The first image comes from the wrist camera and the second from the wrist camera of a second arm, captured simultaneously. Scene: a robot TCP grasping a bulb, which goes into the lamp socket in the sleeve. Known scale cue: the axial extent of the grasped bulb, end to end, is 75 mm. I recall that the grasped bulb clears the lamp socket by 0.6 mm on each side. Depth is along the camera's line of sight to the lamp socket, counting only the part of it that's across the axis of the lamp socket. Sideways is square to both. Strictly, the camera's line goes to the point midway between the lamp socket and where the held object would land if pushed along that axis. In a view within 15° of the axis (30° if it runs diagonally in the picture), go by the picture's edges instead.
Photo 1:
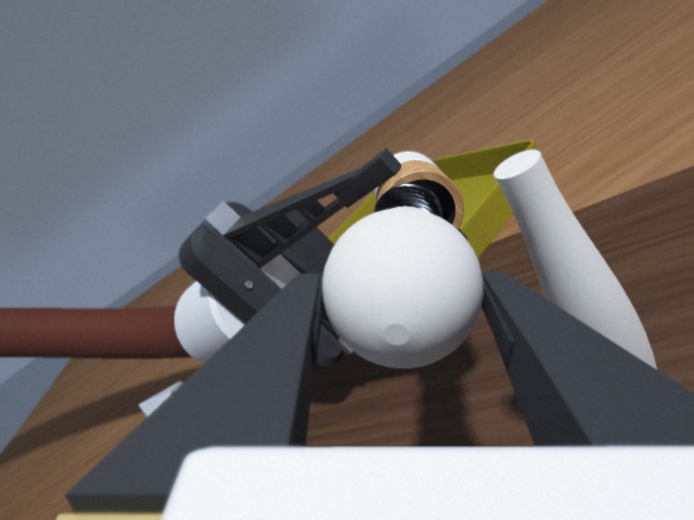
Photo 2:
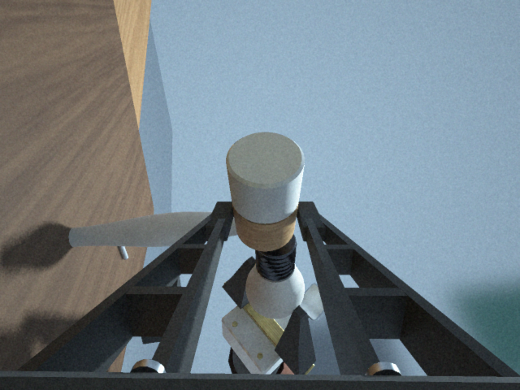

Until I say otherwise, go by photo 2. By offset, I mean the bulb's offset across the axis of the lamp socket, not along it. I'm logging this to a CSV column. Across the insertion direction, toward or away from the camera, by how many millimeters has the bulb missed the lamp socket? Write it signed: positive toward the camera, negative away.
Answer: 2.9
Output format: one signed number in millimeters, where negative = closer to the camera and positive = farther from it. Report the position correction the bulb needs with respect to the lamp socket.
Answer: 2.9
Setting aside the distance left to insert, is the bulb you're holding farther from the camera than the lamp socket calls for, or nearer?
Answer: Nearer
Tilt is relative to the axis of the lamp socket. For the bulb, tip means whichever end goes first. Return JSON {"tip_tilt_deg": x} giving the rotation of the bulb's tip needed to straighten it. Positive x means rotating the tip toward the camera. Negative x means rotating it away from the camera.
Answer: {"tip_tilt_deg": 10.0}
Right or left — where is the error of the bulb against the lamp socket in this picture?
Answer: Right
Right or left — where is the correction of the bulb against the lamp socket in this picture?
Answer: Left
